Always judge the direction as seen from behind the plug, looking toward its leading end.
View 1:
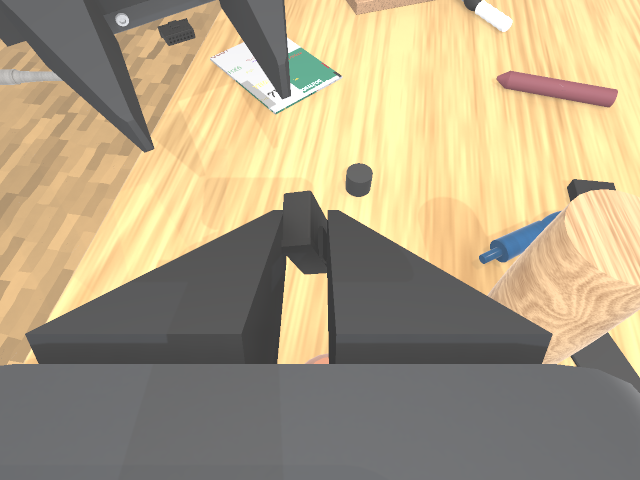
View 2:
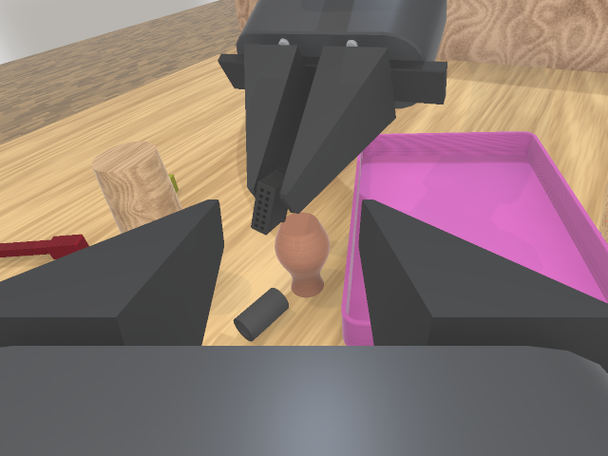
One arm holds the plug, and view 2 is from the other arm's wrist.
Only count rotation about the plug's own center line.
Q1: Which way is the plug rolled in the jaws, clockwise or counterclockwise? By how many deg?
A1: 14° counterclockwise
